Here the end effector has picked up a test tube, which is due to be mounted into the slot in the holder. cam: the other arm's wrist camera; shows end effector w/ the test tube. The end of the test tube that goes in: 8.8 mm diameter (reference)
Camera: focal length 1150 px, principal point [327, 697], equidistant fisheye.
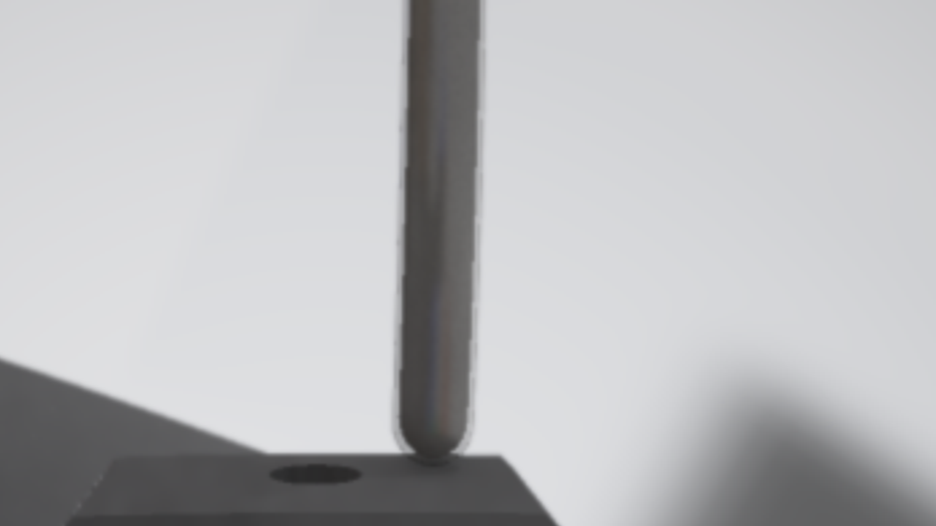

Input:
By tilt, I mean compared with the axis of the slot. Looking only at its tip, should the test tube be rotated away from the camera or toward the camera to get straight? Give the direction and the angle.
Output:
Away from the camera, 4°
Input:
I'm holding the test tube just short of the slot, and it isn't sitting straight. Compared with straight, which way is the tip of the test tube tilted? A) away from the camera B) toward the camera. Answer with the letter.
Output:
B
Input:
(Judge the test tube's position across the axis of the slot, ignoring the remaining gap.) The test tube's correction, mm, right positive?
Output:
-12 mm
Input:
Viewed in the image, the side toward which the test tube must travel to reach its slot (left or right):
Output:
Left
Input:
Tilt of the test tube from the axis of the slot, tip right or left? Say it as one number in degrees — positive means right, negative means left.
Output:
-1
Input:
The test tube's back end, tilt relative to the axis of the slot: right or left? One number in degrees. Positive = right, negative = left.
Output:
+1
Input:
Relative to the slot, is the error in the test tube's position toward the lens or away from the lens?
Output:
Away from the lens
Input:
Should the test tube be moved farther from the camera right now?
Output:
No
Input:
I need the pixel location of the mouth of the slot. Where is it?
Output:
[315, 474]
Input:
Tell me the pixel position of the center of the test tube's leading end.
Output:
[431, 464]
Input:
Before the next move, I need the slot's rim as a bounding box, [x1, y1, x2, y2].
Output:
[268, 464, 362, 484]
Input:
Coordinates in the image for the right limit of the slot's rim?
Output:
[363, 474]
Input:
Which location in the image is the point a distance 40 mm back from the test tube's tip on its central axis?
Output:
[442, 96]
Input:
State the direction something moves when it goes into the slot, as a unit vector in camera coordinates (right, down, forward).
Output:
[0.00, 0.92, 0.40]
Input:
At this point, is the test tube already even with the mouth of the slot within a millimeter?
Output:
Yes
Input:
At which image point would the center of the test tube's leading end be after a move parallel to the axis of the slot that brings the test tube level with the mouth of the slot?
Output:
[431, 466]
